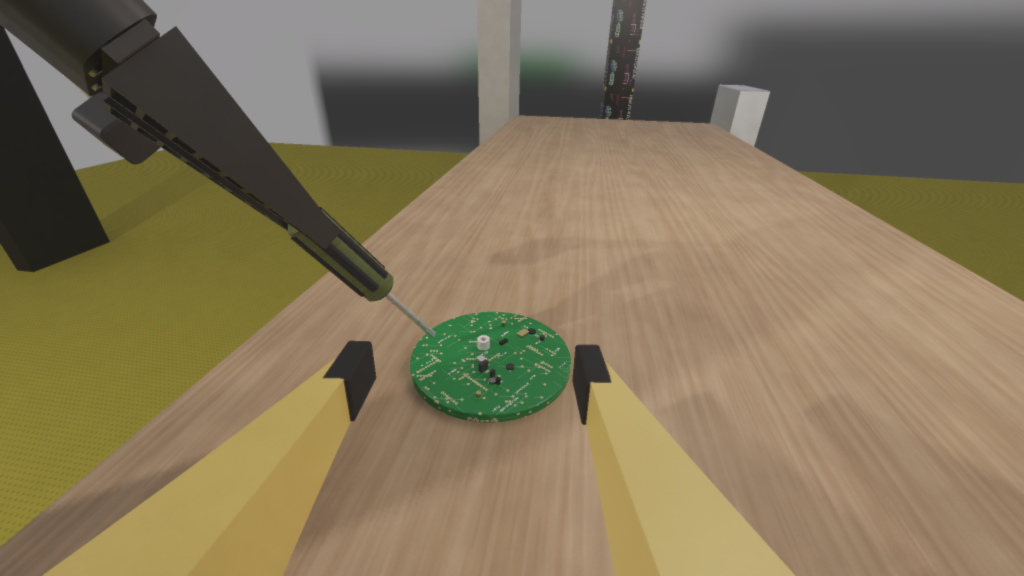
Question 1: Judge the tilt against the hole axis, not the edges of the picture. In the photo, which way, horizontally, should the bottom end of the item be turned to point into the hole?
Left
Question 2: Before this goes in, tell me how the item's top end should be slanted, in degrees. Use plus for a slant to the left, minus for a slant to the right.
-32.3°
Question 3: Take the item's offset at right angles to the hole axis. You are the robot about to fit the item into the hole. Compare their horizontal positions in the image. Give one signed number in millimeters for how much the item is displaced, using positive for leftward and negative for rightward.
+37.3 mm
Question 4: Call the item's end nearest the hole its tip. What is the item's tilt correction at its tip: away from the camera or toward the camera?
The tip needs 11.6° toward the camera.
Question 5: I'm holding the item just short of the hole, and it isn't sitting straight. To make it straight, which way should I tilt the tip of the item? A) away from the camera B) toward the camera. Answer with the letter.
B
